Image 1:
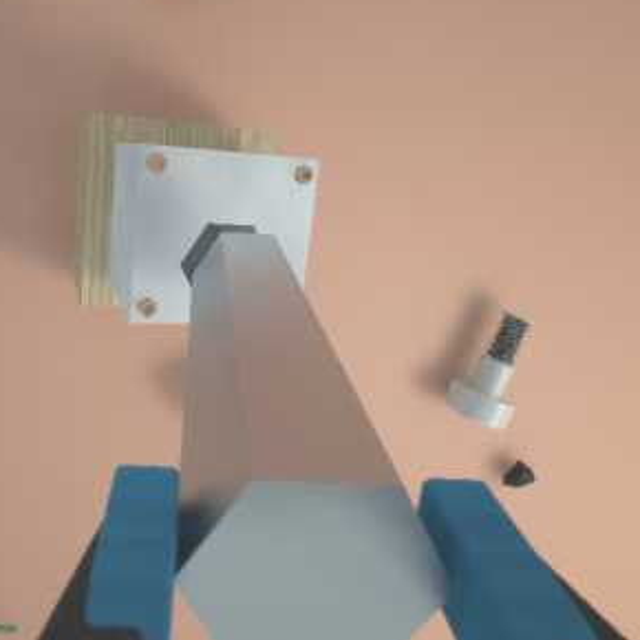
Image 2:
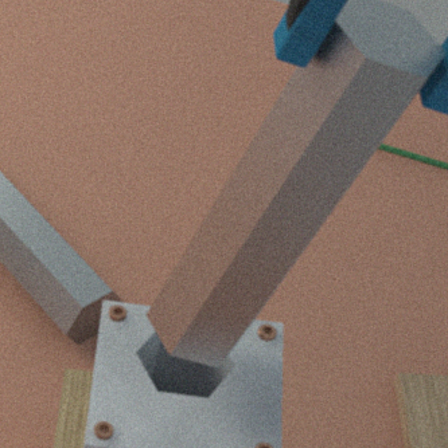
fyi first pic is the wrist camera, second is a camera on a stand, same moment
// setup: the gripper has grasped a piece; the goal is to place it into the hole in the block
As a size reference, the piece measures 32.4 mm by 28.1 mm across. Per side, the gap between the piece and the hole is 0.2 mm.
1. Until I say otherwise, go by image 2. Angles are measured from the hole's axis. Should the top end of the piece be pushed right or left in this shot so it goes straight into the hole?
Left.
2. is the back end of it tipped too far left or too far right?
right
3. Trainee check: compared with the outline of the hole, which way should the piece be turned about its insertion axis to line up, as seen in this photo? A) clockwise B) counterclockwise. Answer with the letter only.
A
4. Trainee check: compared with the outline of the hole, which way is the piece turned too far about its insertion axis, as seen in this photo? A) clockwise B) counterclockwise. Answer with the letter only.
B
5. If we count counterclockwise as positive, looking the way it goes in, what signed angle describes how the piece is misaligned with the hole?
3°
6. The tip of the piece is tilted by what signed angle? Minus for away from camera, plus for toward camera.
+8°
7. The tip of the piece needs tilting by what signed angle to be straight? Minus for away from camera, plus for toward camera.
-8°
